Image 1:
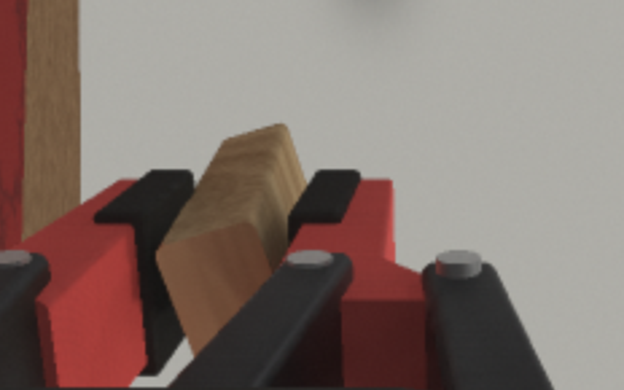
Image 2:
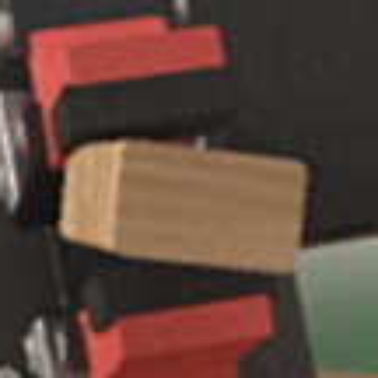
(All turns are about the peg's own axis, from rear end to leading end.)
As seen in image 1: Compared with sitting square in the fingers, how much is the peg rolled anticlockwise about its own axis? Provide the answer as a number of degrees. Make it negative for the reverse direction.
16
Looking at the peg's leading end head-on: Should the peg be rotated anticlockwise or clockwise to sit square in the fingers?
Anticlockwise
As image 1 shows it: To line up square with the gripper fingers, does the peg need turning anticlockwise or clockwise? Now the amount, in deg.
16 degrees clockwise
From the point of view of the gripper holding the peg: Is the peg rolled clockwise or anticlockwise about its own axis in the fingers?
Anticlockwise
